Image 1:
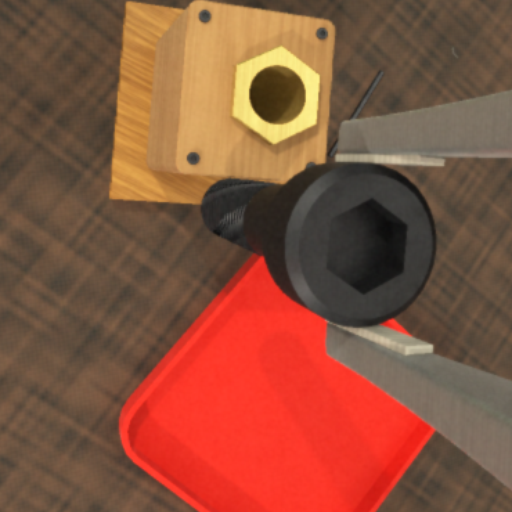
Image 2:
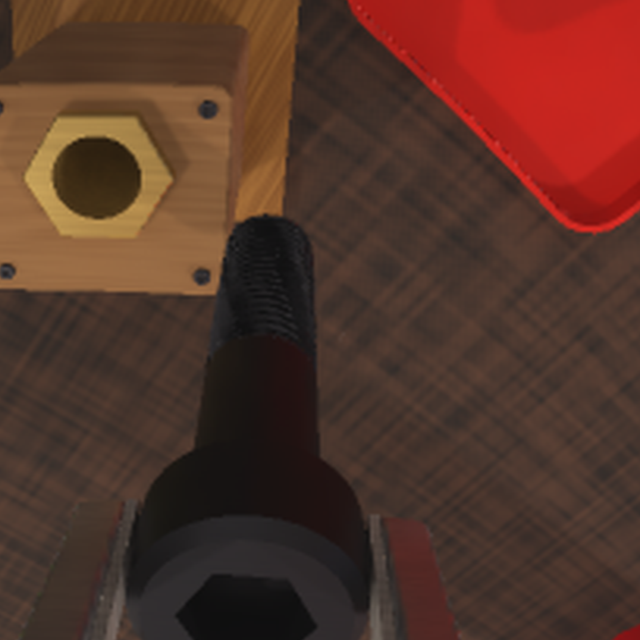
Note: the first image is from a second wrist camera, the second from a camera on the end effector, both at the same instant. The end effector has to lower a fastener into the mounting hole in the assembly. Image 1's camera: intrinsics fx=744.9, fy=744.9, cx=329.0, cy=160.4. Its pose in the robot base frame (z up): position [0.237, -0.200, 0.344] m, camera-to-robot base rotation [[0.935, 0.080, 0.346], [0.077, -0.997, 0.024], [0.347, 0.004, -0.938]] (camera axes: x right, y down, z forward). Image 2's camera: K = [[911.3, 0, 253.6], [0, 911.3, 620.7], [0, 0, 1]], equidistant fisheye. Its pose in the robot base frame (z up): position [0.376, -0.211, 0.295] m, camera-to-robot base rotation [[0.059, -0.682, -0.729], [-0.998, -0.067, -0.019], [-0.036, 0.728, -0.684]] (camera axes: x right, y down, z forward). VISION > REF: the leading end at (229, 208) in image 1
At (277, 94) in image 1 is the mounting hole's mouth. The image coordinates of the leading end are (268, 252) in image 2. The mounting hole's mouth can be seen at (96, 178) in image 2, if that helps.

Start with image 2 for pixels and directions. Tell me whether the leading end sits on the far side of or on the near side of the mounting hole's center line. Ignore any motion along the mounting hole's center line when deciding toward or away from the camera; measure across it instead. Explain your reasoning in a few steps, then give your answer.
Image 2: leading end at (268, 252), mounting hole at (96, 178)
Image 1: leading end at (229, 208), mounting hole at (277, 94)
Let g be the gap along the axis, d the offset away from image 2's camera, and s the offset to the right in image 2
s ≈ 41.5 mm
In image 2 it looks -3.9 mm out along the axis: 0.37 g + 0.89 d - 0.25 s = -3.9
In image 1 it looks -25.3 mm out along the axis: 0.29 g - 0.79 d - 0.54 s = -25.3
Solving: g = 4.6 mm, d = 5.4 mm
Answer: far side
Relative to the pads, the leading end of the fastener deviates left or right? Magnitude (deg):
0 degrees
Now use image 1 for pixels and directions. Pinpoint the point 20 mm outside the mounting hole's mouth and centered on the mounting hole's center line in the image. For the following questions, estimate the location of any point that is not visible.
(295, 89)
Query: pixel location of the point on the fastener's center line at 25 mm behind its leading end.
(248, 213)
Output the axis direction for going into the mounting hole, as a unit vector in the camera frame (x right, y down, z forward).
[-0.35, 0.00, 0.94]
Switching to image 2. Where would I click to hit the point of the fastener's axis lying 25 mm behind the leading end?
(265, 301)
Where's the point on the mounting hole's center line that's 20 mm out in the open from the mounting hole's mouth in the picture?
(78, 209)
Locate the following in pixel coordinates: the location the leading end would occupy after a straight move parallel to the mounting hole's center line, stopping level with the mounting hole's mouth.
(269, 244)
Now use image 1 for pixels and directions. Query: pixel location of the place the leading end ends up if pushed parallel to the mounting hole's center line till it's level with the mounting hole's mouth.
(226, 207)
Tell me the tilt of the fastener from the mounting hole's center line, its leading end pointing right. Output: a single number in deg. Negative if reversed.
0
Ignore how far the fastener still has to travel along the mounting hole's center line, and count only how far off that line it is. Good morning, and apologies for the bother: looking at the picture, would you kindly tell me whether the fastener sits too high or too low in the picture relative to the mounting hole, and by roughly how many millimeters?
Too low, by 37.9 mm
